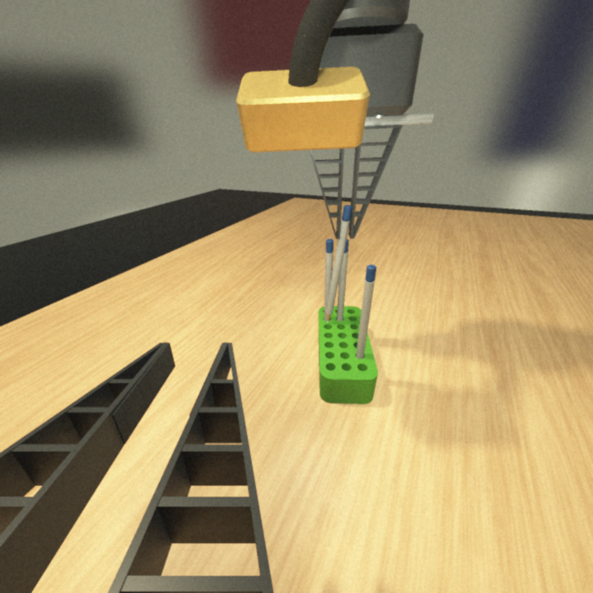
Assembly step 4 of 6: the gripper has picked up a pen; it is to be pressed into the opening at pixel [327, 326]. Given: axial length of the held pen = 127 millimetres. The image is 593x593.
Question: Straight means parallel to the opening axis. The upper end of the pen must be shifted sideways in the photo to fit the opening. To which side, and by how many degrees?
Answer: Left, 7°
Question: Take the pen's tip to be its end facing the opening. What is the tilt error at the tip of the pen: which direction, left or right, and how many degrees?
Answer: Left, 7°
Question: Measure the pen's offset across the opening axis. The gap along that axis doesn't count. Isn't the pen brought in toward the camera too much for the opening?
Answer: No
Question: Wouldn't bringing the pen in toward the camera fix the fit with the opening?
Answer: Yes
